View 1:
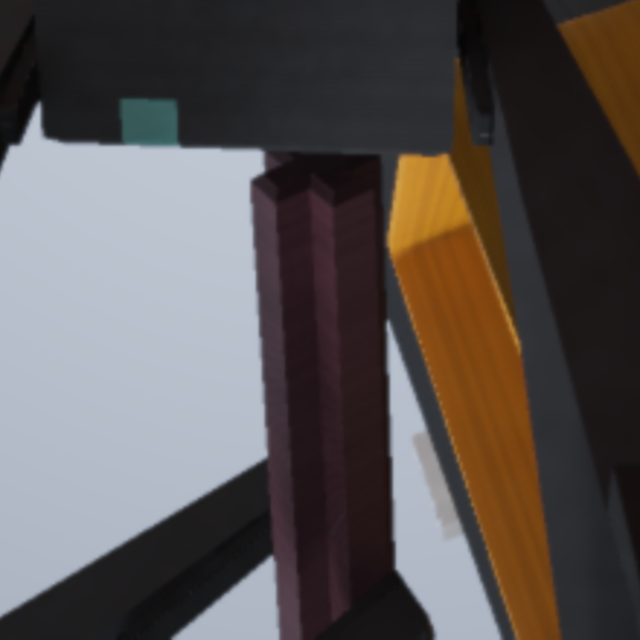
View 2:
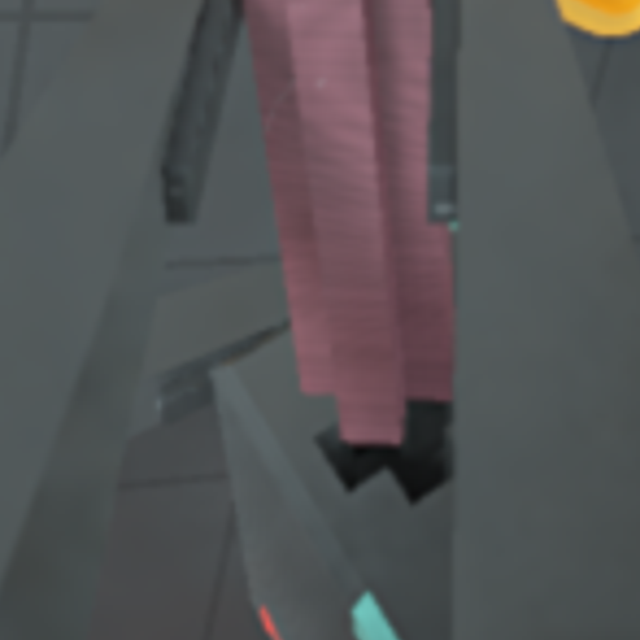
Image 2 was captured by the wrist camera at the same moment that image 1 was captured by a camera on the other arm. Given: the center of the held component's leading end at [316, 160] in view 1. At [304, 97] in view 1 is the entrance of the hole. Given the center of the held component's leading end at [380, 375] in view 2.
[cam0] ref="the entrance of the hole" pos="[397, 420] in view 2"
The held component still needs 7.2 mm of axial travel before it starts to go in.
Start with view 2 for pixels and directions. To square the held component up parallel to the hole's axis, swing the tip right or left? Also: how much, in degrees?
left, 1.3°

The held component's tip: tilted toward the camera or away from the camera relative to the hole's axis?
toward

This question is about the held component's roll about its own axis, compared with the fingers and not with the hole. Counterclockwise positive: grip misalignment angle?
-3.7°

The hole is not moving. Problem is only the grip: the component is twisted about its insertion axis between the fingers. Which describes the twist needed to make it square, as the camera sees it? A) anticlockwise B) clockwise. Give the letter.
A
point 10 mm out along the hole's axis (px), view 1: [304, 178]
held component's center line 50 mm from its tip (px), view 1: [334, 531]
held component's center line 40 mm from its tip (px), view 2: [352, 95]
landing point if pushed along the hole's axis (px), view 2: [382, 414]
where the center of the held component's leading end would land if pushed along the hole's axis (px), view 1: [316, 101]

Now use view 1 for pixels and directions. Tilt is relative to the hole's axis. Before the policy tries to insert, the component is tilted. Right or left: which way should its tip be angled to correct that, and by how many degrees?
Right, 2.5 degrees
